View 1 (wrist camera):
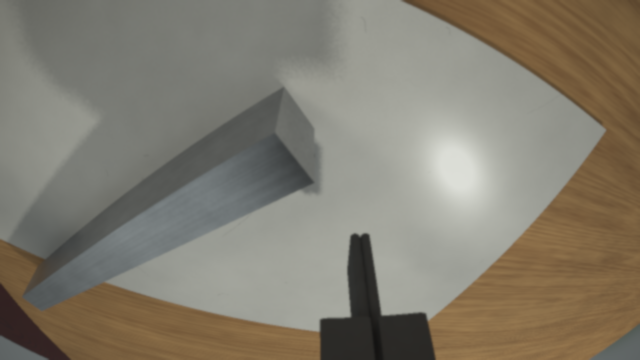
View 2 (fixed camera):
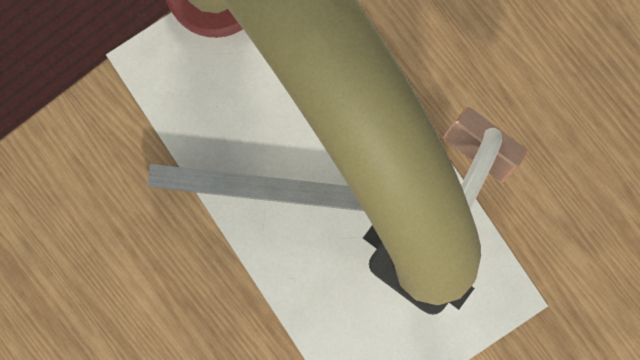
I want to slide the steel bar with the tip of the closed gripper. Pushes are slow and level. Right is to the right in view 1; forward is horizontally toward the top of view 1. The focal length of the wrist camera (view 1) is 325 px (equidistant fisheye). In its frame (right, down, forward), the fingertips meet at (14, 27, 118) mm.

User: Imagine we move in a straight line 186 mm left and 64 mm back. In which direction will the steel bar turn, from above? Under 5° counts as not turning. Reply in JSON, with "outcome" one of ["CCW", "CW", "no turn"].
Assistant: {"outcome": "no turn"}

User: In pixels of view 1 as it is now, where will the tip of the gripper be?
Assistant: (59, 298)

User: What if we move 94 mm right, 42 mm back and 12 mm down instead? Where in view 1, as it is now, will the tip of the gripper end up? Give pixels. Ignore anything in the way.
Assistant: (512, 270)

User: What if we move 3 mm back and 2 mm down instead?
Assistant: (357, 254)

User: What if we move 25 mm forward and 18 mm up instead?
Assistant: (370, 247)

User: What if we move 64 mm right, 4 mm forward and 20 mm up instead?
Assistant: (528, 275)

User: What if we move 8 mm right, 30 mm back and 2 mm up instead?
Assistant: (369, 295)

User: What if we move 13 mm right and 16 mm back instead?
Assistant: (385, 274)

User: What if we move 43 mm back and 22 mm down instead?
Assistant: (346, 271)
